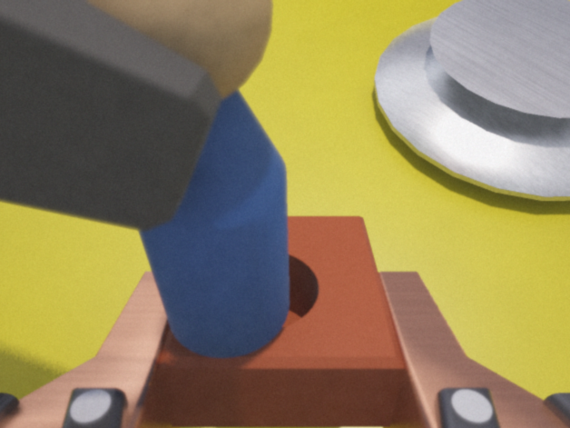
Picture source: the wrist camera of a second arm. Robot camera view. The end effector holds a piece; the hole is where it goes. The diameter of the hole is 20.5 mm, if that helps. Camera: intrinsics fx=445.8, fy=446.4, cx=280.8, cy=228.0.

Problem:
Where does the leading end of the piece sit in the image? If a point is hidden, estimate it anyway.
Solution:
[229, 306]
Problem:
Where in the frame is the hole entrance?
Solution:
[259, 286]
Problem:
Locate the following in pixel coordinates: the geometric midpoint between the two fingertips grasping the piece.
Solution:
[222, 109]
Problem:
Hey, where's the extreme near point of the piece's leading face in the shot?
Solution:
[231, 356]
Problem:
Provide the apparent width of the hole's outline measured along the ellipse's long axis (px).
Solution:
119
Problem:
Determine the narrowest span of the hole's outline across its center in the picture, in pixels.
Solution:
81
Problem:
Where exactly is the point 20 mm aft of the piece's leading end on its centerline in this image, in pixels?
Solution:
[213, 210]
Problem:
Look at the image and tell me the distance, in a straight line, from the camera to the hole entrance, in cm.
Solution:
7.8 cm
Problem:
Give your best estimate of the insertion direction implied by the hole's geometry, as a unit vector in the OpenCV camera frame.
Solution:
[0.00, 0.82, 0.57]
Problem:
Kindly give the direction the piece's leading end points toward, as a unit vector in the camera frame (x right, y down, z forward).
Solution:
[0.02, 0.73, 0.68]
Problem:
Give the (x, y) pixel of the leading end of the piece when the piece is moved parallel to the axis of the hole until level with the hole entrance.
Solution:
[229, 312]
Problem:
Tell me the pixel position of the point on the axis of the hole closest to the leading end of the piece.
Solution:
[259, 280]
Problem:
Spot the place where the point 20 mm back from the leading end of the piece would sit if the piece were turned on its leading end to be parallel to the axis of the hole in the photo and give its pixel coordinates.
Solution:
[219, 197]
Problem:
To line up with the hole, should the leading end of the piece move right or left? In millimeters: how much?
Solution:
5.2 mm right
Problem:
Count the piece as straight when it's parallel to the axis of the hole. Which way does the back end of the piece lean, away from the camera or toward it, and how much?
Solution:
Toward the camera, 8 degrees.
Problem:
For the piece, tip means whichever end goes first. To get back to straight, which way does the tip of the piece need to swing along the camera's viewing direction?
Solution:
Toward the camera
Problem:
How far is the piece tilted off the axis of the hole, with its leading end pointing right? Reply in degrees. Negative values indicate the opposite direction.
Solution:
2
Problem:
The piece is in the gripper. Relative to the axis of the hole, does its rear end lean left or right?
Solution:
Left
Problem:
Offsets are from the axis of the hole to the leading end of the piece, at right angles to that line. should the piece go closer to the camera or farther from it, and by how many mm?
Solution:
farther from the camera, 5.7 mm
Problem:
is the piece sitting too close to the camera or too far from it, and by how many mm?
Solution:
too close to the camera, 5.7 mm
